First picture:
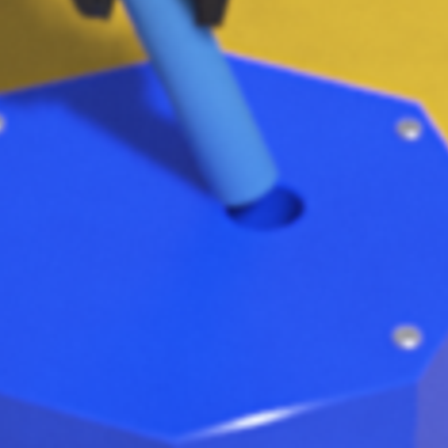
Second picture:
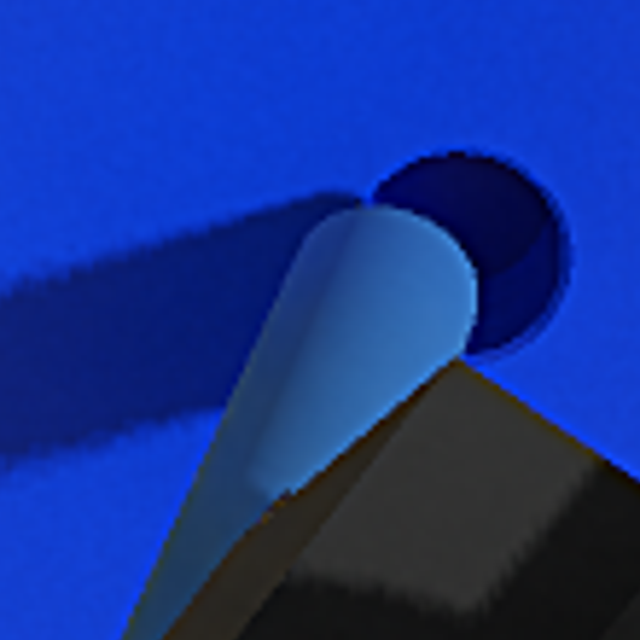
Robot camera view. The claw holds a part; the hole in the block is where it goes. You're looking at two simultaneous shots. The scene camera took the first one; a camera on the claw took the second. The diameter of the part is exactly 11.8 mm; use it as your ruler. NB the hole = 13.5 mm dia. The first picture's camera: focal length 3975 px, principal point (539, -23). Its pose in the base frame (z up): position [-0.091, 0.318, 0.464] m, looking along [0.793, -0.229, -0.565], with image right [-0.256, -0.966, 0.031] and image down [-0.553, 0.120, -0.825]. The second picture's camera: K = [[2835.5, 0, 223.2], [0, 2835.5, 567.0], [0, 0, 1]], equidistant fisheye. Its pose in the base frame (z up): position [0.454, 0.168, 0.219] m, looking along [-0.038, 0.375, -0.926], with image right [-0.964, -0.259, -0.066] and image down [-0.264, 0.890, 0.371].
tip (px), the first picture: (245, 183)
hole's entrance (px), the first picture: (264, 205)
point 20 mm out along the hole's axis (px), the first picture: (263, 111)
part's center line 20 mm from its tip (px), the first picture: (202, 92)
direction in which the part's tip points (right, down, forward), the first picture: [0.32, 0.80, 0.51]
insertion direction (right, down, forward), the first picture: [-0.03, 0.82, 0.56]
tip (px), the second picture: (385, 287)
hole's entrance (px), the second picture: (456, 257)
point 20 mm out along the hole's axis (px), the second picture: (461, 352)
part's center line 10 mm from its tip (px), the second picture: (349, 376)
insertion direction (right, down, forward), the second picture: [0.07, -0.37, 0.93]
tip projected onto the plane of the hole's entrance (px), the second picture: (386, 277)
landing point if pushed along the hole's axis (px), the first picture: (245, 193)
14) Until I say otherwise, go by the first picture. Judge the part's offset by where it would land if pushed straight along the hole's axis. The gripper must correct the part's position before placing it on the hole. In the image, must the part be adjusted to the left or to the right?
To the right
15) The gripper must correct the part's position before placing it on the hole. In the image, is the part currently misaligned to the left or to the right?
To the left
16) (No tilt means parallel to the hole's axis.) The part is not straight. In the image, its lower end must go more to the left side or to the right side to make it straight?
left
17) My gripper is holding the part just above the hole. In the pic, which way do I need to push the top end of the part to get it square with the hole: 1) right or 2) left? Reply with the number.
1
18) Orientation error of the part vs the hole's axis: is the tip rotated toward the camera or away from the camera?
toward
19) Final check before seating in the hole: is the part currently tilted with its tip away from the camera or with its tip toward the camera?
It is tilted with its tip 3.3° toward the camera.
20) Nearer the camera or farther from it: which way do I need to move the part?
Nearer the camera.
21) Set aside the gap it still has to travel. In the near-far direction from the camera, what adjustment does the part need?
Move it nearer the camera.
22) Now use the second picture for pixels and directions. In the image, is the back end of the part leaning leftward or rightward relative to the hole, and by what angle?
Leftward, 12.0°
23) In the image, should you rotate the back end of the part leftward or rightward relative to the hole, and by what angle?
Rightward, 12.0°
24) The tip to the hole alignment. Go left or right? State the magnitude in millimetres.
right, 4.5 mm
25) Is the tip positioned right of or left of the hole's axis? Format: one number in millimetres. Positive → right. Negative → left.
-4.5
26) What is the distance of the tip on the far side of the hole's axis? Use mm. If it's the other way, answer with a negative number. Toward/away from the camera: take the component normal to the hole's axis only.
1.3
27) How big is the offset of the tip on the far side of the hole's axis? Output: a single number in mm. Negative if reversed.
1.3
